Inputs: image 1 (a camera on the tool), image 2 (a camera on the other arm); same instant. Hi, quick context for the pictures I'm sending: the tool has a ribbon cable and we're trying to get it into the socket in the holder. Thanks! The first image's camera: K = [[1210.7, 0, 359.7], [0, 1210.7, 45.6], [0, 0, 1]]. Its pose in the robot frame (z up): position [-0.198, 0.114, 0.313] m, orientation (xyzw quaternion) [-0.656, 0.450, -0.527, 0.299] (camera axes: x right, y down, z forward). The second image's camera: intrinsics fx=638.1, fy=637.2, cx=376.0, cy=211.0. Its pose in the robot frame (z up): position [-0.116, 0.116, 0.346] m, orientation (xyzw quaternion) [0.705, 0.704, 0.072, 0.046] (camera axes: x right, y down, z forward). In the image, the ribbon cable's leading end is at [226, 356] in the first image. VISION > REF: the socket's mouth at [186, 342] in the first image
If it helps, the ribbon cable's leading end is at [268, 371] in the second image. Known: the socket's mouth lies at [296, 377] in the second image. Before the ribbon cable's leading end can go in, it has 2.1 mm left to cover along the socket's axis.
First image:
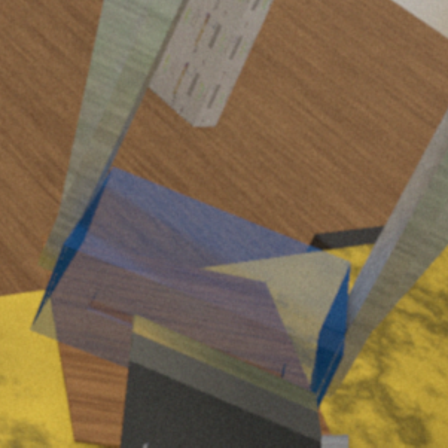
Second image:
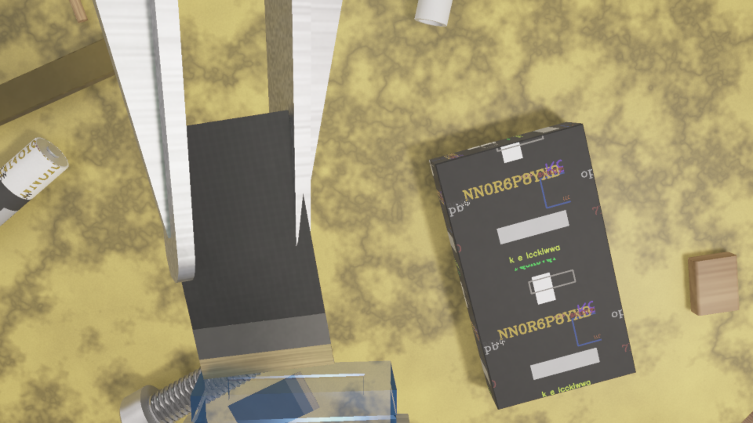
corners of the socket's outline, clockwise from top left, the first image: [92, 301], [282, 376], [279, 383], [89, 308]
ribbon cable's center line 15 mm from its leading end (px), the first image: [228, 430]
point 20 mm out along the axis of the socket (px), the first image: [156, 433]
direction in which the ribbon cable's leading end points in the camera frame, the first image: [-0.12, -0.30, 0.95]
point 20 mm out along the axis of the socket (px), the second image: [294, 275]
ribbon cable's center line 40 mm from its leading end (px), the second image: [224, 159]
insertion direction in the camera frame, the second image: [0.00, 0.98, 0.20]
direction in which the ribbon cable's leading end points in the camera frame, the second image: [0.15, 0.97, 0.21]
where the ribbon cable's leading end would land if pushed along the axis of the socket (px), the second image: [269, 381]
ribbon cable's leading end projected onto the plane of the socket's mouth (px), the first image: [228, 347]
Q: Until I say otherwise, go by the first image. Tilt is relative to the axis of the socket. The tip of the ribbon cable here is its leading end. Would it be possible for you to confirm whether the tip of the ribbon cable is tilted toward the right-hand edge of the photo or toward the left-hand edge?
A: It is tilted toward the left-hand edge.
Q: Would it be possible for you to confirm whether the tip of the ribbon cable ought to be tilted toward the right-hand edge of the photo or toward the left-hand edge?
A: It ought to be tilted toward the right-hand edge.
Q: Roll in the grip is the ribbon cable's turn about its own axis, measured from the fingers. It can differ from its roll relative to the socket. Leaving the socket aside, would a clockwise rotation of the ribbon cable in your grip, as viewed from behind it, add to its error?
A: Yes
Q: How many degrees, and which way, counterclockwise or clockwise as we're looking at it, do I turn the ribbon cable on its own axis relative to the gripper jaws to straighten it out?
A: 32 degrees counterclockwise
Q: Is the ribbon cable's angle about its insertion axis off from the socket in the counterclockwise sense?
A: No.
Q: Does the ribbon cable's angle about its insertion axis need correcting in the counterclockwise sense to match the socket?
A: Yes.
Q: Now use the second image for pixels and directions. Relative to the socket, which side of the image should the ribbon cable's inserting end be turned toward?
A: Left
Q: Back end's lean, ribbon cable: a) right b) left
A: b
